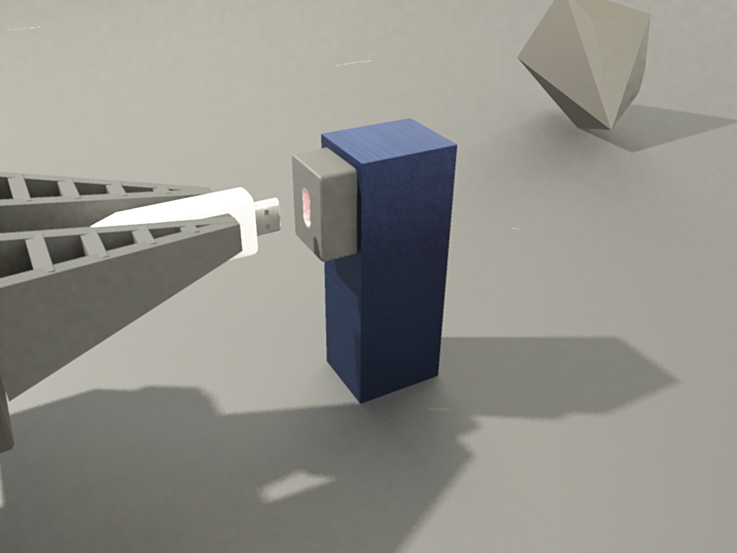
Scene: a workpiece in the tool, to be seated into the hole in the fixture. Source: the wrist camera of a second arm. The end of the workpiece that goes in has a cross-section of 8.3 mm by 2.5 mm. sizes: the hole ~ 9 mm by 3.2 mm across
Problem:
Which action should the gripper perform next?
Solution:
It's lined up and straight, so push it straight in.
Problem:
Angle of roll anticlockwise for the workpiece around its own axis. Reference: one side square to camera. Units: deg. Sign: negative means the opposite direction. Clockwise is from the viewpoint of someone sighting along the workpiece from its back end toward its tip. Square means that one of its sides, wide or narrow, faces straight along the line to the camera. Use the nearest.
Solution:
-28.1
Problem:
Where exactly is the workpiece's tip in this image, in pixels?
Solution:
[278, 214]
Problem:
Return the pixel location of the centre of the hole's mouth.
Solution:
[306, 208]
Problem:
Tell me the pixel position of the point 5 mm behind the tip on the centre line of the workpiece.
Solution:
[258, 218]
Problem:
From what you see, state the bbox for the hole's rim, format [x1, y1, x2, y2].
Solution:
[303, 190, 309, 225]
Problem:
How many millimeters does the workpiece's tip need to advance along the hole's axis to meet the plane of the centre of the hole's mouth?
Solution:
7.2 mm
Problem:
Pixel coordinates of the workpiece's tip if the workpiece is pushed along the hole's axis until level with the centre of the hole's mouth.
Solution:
[306, 208]
